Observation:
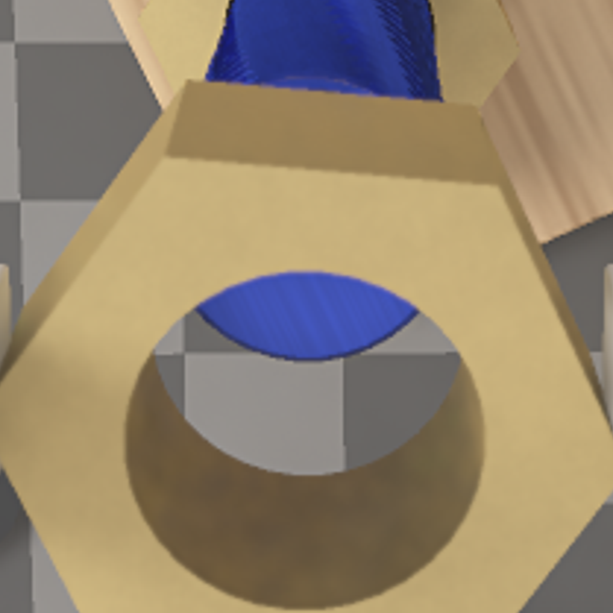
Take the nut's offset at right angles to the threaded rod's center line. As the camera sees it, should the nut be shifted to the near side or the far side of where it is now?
the near side
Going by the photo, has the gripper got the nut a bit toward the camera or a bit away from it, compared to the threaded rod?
A bit away from the camera, 8 mm.
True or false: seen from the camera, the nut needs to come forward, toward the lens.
True
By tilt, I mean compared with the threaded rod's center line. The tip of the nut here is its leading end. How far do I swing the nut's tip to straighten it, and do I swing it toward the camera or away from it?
2°, away from the camera
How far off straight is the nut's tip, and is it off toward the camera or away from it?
2°, toward the camera
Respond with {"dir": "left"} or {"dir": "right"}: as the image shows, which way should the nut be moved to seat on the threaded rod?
{"dir": "left"}
